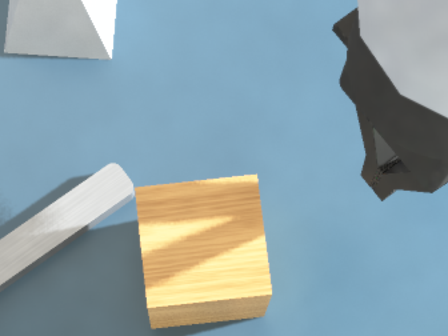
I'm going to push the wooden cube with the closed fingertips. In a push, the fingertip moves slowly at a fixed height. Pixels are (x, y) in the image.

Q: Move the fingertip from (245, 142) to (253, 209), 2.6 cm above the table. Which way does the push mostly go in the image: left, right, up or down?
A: down

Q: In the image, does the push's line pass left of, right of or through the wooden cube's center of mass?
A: Right of it

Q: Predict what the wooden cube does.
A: It slides, and turns clockwise by about 25° (seen from above).
